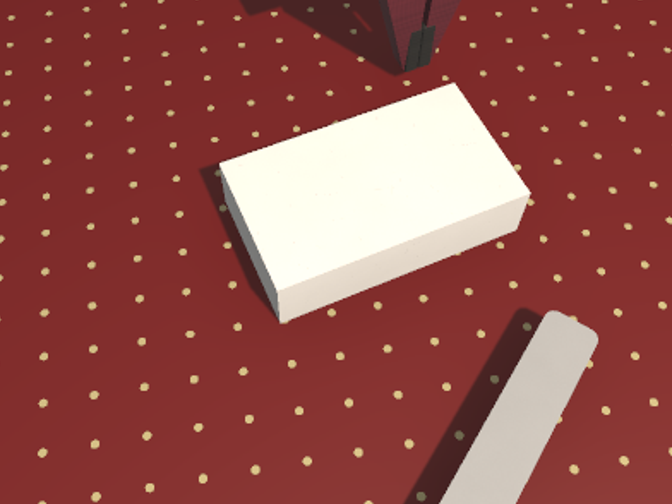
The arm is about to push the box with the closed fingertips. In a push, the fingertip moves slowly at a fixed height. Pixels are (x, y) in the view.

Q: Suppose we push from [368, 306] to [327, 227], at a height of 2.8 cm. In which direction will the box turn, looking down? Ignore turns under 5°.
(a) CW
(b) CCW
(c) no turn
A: a
